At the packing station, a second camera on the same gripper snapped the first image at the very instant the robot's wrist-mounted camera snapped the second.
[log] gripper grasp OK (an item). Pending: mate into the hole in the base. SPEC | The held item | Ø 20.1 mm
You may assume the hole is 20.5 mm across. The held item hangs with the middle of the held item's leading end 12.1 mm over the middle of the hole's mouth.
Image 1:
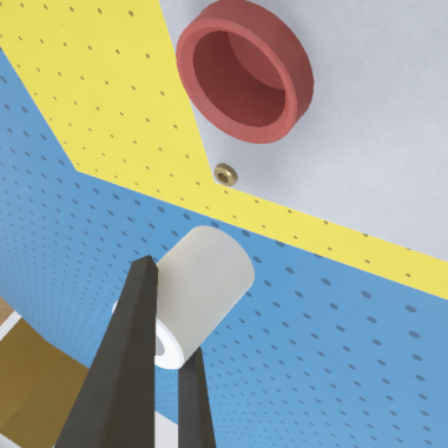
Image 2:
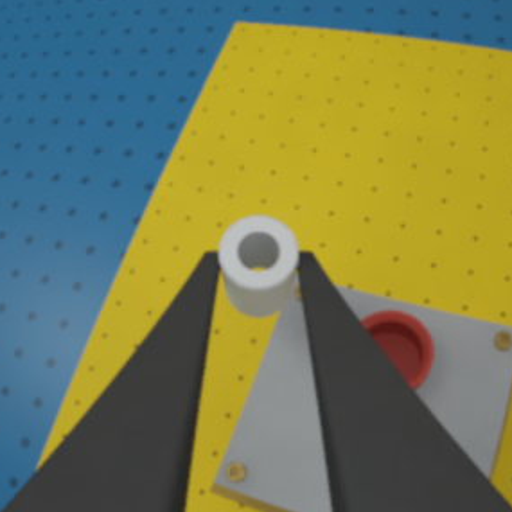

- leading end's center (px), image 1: x=219, y=259
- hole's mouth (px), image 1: x=232, y=87
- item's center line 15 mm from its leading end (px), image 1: x=182, y=298
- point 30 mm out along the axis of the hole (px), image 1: x=132, y=199
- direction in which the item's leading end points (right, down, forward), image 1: [0.61, -0.62, 0.49]
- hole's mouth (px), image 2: x=389, y=351
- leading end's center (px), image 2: x=258, y=285
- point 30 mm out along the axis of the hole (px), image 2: x=394, y=318
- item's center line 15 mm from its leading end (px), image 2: x=258, y=268
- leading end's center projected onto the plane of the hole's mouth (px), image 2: x=265, y=299
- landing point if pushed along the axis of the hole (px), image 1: x=246, y=224
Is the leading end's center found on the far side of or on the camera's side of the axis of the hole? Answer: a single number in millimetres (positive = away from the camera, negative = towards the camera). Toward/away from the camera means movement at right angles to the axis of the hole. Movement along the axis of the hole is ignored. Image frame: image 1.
36.8
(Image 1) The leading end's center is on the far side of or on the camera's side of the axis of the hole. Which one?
far side
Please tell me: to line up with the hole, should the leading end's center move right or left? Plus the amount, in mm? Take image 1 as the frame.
20.9 mm left
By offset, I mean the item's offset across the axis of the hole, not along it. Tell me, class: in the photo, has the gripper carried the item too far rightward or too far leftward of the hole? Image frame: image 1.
It has carried it too far rightward.
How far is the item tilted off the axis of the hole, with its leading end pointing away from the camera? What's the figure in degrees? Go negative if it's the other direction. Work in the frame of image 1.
11
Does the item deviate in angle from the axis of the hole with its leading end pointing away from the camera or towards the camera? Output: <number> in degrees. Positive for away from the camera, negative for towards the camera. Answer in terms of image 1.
11
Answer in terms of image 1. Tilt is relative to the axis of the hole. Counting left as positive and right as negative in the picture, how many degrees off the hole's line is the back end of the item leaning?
6°
